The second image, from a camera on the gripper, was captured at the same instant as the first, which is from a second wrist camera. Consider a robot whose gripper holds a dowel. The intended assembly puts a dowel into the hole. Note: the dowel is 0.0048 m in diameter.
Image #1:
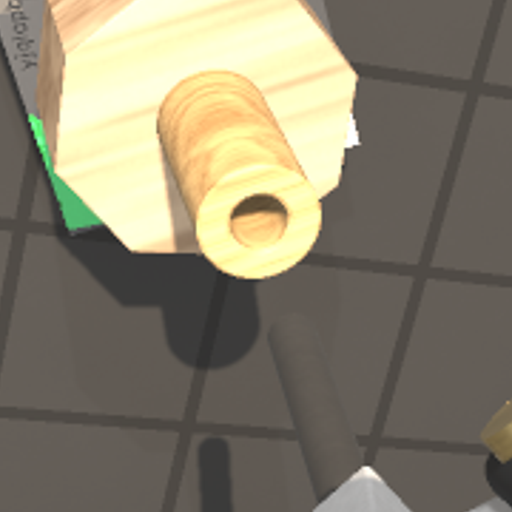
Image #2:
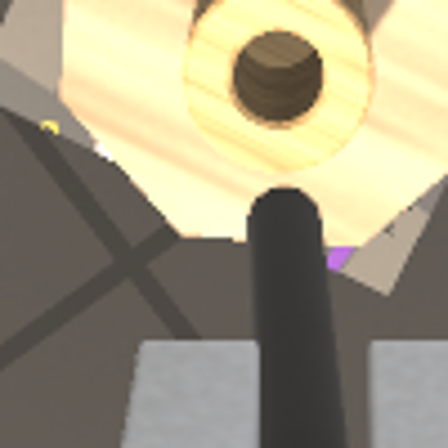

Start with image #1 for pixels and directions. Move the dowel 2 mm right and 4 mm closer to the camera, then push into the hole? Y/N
No. That move goes the wrong way. Swing the dowel's tail end 3 deg right and 4 deg farther from the camera, pivoting on its leading end. Shift the dowel 2 mm right and 4 mm farther from the camera. Then guide it straight in.

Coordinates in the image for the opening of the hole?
(260,223)

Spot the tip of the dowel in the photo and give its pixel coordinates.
(292,335)

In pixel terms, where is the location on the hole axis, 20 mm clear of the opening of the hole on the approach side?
(299,308)

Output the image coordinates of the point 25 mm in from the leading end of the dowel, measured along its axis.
(336,469)

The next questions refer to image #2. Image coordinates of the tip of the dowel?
(284,222)

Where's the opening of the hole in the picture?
(278,77)

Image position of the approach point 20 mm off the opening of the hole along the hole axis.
(278,126)

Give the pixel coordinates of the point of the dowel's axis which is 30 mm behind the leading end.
(296,380)

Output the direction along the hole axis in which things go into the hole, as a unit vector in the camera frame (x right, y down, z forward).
[-0.01, -0.35, 0.94]

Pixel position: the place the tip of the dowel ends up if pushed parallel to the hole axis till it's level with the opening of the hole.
(283,135)

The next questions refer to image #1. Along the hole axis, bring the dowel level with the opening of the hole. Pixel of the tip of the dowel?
(232,202)
